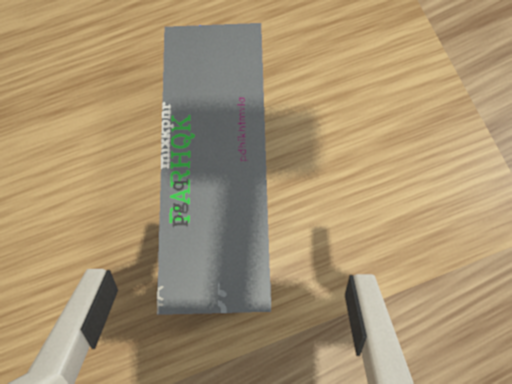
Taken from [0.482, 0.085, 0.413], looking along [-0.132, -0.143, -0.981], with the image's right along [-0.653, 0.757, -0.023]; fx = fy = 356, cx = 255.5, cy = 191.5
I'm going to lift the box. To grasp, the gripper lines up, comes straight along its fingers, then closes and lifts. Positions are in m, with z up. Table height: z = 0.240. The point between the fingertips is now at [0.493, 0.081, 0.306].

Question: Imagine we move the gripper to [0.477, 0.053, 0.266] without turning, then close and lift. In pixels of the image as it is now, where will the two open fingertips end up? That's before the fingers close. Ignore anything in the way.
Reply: [134, 201] and [295, 203]

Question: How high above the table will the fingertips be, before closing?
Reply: 0.026 m

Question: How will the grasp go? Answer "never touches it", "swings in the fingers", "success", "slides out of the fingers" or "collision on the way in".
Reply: success
